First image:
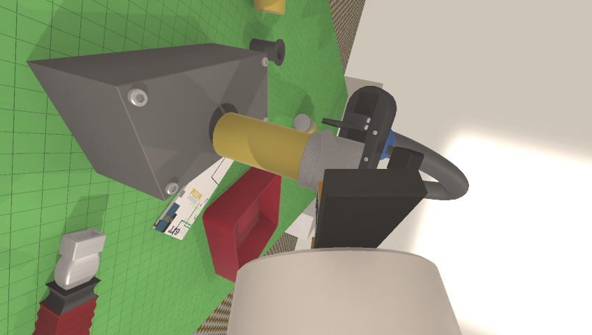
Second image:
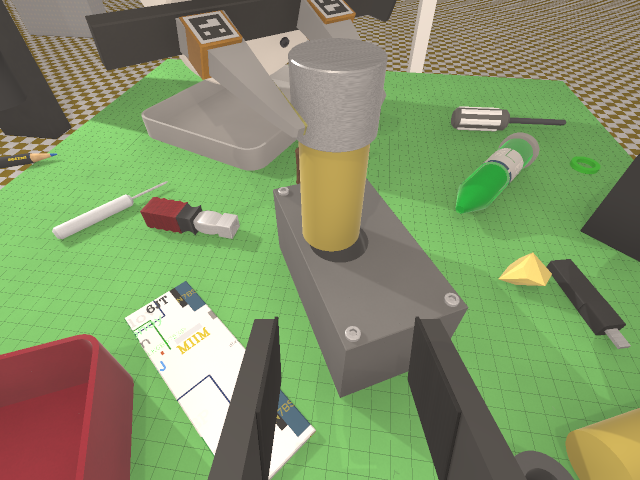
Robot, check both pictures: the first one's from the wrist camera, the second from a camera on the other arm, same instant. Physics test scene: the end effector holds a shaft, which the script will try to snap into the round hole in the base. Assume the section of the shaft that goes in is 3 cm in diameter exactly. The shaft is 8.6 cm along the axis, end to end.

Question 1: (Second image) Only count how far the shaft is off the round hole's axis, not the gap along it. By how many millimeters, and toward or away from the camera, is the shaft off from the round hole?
2.2 mm away from the camera.
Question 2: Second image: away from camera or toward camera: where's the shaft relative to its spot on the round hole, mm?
away from camera, 2.2 mm
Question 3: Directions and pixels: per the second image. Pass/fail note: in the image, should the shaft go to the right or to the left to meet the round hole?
To the right
